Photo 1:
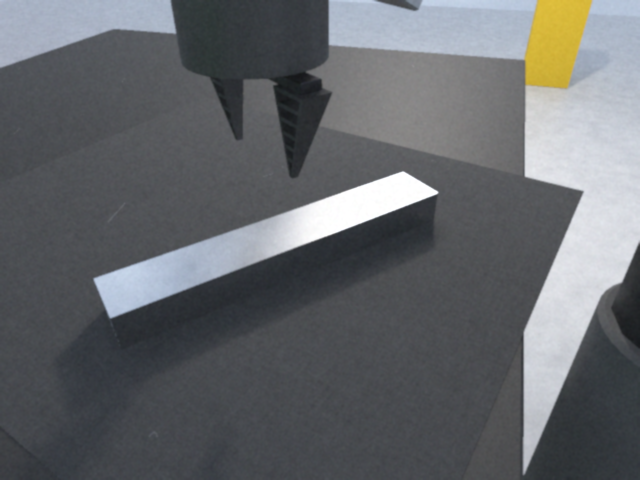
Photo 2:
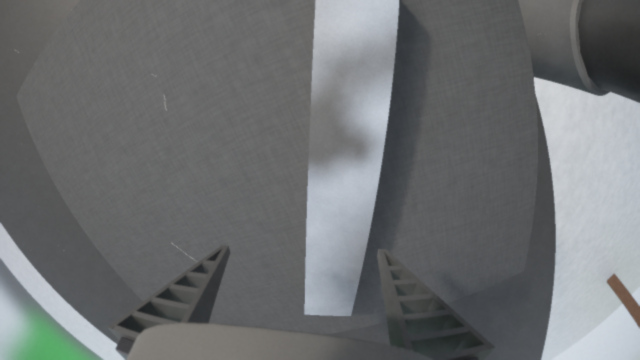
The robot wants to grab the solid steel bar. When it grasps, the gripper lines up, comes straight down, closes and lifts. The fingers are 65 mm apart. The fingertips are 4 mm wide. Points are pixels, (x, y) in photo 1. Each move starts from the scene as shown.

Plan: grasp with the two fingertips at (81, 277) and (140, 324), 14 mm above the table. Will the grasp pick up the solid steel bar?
No.

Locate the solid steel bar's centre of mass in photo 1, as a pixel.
(286, 245)

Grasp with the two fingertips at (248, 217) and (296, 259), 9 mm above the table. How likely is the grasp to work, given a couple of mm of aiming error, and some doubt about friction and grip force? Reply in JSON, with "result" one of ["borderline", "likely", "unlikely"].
{"result": "unlikely"}
